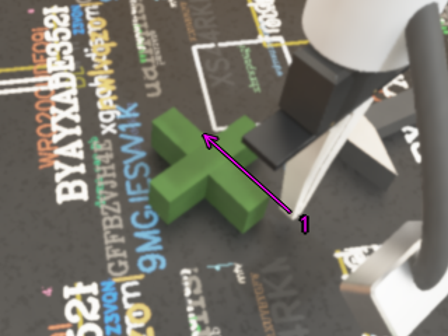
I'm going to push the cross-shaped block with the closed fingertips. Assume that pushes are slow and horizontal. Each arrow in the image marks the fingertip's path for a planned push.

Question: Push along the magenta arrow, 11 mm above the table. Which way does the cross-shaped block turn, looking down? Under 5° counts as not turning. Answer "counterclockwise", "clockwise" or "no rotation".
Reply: counterclockwise
